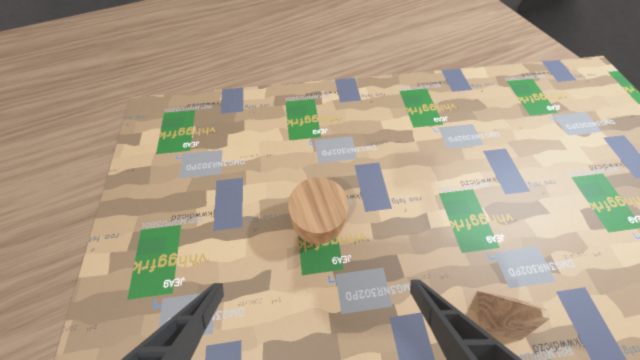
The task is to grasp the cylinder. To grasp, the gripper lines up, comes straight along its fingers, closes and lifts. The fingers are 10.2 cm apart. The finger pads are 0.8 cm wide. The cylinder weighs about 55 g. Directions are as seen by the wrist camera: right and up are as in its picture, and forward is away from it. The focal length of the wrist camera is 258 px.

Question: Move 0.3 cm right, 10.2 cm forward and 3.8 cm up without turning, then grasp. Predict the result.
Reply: It's held firmly, and lifts cleanly.

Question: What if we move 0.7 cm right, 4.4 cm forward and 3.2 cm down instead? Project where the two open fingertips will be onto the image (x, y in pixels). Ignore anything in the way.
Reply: (256, 307) and (398, 305)
